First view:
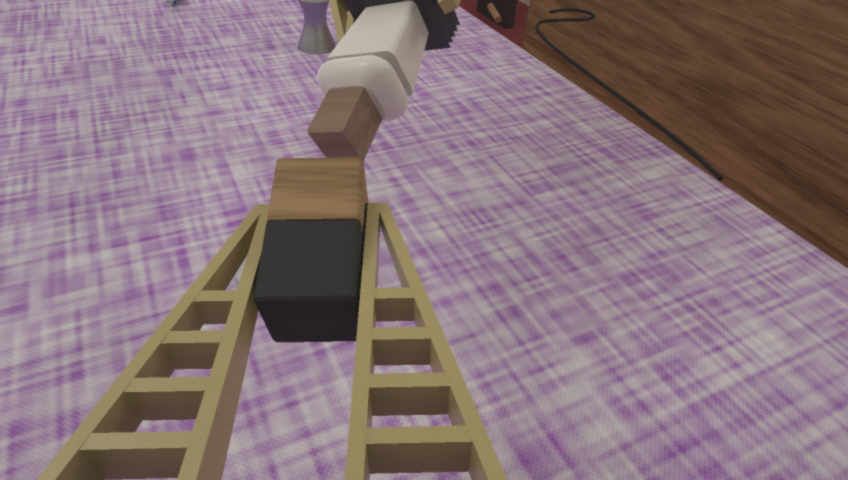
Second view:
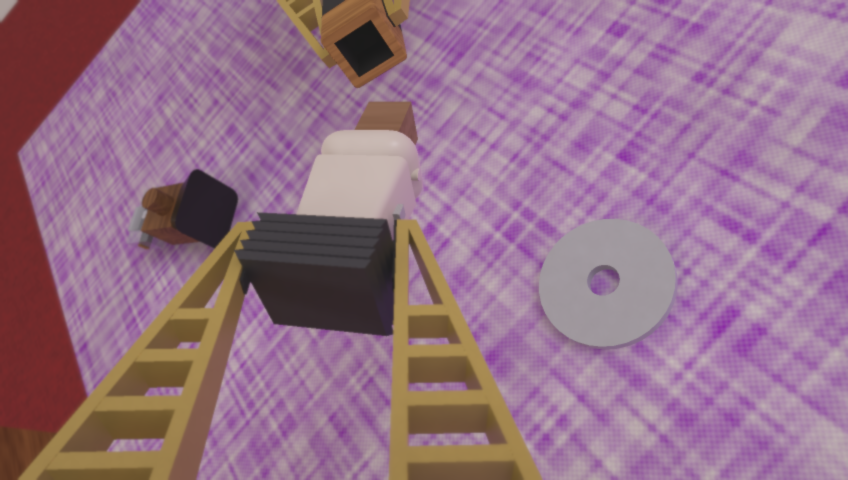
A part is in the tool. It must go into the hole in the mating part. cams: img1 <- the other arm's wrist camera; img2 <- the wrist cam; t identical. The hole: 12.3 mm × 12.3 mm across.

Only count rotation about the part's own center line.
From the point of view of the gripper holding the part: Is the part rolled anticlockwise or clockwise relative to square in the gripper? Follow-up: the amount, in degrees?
8.4° anticlockwise
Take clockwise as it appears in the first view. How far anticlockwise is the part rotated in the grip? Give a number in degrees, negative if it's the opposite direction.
-8.4
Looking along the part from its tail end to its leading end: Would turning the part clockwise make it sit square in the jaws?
yes
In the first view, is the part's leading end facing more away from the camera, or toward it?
toward
